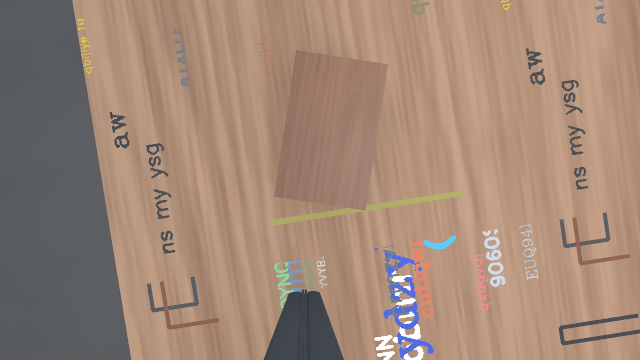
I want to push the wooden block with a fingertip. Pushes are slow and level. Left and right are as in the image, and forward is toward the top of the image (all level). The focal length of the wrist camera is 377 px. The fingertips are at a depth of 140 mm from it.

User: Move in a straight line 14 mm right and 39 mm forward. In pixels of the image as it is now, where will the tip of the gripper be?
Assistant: (343, 195)

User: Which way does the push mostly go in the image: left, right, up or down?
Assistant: up

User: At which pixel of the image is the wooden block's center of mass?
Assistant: (329, 134)

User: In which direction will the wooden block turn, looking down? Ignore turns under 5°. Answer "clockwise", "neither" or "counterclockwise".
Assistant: counterclockwise

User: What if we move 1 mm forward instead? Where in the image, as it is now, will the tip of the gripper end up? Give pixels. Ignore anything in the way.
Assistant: (304, 297)

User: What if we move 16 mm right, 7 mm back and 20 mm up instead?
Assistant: (354, 343)
